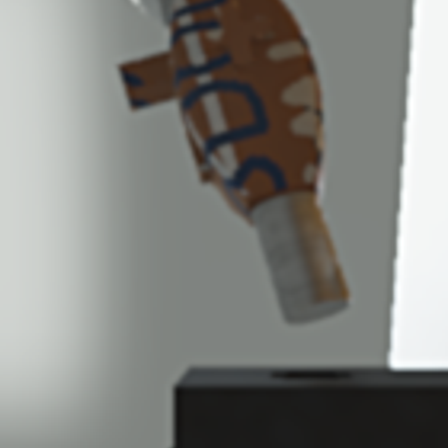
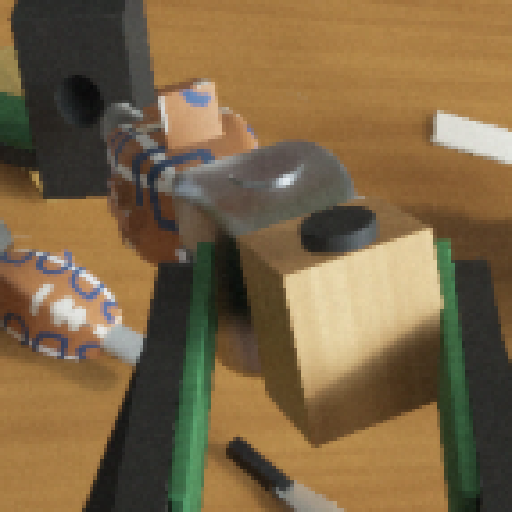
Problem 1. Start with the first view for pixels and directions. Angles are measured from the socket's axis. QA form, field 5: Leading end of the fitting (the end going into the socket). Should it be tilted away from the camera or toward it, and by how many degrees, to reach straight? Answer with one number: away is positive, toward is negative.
26°
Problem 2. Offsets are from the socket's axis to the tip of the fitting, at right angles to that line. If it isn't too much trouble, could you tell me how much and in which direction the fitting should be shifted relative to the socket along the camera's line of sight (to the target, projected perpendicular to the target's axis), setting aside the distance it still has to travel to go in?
6 mm toward the camera
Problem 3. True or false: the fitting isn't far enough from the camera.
False
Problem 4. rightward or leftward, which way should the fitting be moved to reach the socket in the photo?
leftward
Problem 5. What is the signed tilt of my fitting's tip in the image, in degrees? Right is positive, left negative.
17°
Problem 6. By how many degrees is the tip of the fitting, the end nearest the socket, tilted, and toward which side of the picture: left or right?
17° to the right
